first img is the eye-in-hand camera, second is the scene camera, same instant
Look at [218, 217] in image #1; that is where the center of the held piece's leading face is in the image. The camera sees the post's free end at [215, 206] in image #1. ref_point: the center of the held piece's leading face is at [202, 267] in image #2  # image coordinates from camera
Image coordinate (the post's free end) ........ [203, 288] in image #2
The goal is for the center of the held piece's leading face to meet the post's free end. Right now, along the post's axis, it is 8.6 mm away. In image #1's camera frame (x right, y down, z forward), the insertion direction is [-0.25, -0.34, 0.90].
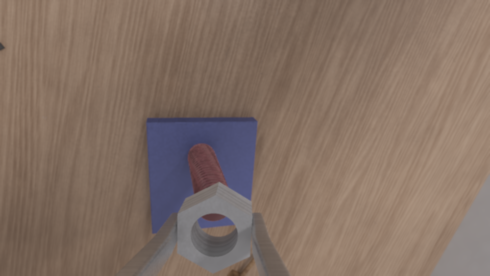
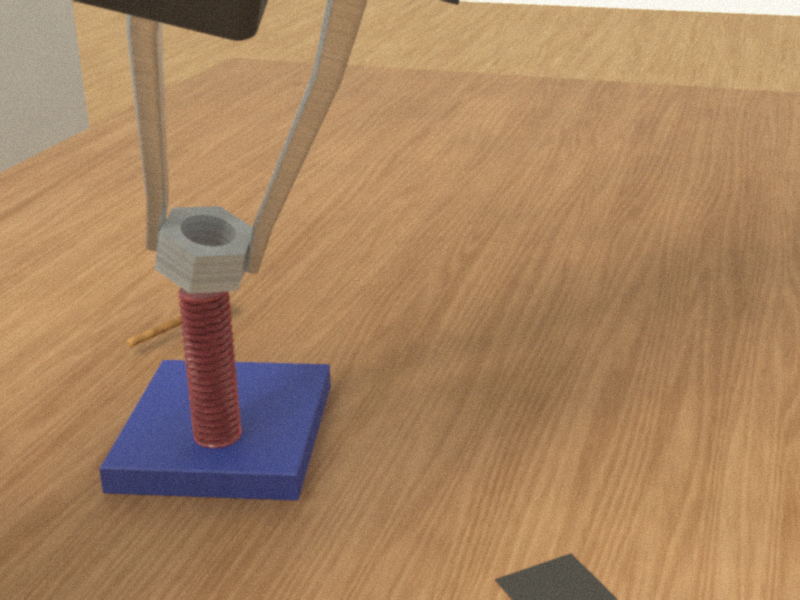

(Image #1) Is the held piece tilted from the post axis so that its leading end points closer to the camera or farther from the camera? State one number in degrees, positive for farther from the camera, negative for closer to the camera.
13.1

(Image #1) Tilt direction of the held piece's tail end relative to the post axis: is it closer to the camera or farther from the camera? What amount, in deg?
closer, 13.1°

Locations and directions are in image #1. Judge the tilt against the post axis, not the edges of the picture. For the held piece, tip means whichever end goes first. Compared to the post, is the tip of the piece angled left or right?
Right.

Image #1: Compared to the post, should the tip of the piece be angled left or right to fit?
Left.
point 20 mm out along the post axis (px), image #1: [222, 230]
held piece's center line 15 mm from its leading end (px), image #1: [214, 233]
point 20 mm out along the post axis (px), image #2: [198, 240]
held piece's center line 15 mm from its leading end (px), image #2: [207, 234]
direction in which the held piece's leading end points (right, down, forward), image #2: [-0.23, 0.79, 0.57]
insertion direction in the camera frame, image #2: [0.02, 0.91, 0.42]
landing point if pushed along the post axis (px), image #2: [204, 287]
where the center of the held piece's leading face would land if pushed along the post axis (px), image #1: [215, 207]

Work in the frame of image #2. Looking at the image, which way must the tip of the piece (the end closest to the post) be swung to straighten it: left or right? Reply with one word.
right

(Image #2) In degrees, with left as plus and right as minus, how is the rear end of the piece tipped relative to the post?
-11.9°
